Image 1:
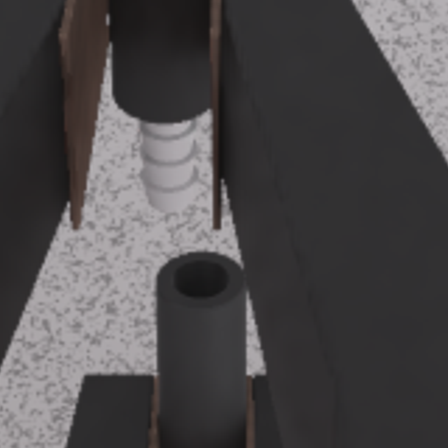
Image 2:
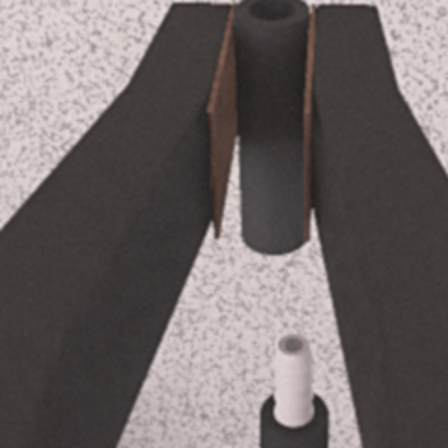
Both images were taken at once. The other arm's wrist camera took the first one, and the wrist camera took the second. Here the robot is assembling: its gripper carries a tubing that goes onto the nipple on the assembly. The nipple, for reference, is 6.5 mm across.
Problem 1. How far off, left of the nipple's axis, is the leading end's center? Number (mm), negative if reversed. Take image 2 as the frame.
3
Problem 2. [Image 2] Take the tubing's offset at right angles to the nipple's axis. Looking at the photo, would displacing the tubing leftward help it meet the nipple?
No
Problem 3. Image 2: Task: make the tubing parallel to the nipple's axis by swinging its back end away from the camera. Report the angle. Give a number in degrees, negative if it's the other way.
2.6
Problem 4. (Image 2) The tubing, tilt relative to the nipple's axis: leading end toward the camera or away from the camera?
Away
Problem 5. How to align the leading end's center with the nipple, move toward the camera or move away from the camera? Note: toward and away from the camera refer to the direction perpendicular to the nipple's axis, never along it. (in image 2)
Toward
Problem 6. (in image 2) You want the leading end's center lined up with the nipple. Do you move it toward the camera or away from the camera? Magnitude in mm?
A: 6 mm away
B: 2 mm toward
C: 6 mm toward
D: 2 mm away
C
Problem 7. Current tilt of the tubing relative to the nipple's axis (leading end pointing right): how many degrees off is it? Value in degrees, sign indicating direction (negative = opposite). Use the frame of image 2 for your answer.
0.0
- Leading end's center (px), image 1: (200, 279)
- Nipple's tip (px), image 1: (170, 197)
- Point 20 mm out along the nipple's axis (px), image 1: (174, 332)
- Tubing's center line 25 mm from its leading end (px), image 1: (203, 436)
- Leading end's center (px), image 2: (275, 234)
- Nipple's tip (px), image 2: (293, 344)
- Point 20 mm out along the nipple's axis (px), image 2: (292, 241)
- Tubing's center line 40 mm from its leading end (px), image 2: (271, 10)
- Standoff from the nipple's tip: 17 mm
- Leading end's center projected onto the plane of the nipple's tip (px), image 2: (276, 320)
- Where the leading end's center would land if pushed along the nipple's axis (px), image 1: (198, 165)
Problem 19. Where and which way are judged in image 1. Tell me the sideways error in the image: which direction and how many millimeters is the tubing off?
Right, 3 mm
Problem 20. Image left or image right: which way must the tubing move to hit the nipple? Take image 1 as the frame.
Image left
